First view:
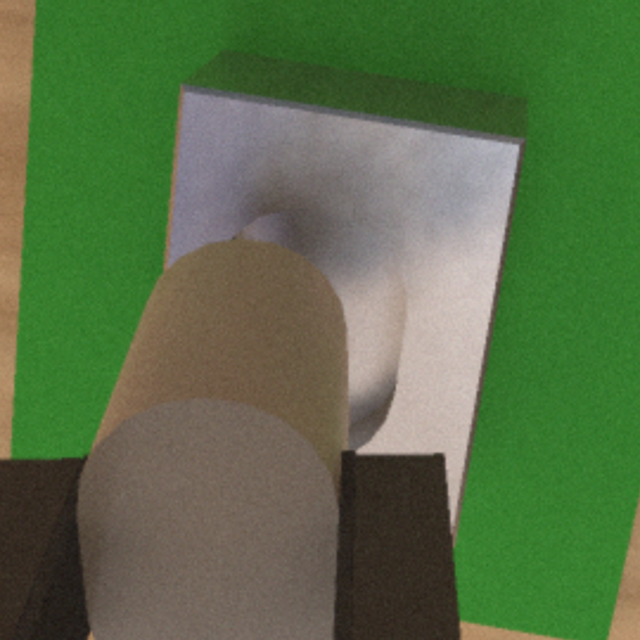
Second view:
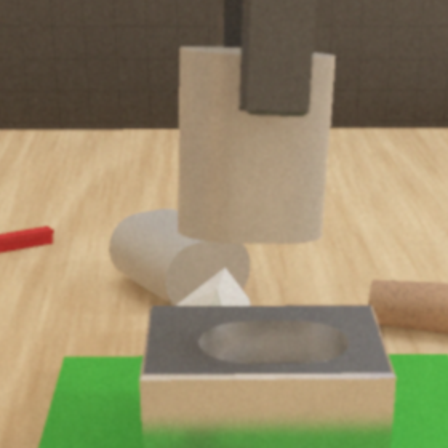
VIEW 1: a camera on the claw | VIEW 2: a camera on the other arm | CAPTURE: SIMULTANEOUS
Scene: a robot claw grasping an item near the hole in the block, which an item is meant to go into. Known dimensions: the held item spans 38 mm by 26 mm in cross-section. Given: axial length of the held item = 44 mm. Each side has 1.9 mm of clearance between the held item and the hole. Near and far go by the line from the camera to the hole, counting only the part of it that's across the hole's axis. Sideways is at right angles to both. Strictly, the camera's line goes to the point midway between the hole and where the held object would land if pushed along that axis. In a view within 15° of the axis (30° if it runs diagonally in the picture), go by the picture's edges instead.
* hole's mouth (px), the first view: [303, 340]
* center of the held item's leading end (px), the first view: [247, 376]
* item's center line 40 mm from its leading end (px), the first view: [215, 545]
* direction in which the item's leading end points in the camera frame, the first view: [-0.01, -0.38, 0.92]
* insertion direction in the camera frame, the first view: [0.09, -0.32, 0.94]
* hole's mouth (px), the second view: [274, 341]
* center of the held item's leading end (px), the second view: [250, 232]
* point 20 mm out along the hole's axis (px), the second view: [275, 272]
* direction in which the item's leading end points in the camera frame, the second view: [-0.05, 0.91, 0.42]
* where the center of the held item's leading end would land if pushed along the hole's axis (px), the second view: [249, 346]
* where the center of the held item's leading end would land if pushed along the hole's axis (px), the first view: [288, 295]
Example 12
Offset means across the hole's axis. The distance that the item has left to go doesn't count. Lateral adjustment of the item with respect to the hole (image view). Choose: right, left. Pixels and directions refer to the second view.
Right
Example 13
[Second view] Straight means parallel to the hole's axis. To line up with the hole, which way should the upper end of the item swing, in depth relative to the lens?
Toward the lens
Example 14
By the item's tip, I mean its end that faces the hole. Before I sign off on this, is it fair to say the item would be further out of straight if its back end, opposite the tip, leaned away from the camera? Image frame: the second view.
Yes
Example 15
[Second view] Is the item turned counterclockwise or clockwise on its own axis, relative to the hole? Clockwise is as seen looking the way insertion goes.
counterclockwise
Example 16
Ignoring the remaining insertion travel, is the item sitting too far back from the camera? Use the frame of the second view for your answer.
No.
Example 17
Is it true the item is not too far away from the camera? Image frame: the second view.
Yes
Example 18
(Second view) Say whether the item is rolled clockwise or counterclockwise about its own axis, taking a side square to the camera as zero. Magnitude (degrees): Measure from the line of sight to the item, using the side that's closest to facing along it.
counterclockwise, 11°
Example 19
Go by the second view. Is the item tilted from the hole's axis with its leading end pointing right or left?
left
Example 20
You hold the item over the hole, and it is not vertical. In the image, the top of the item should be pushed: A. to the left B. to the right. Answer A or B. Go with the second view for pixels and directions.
A
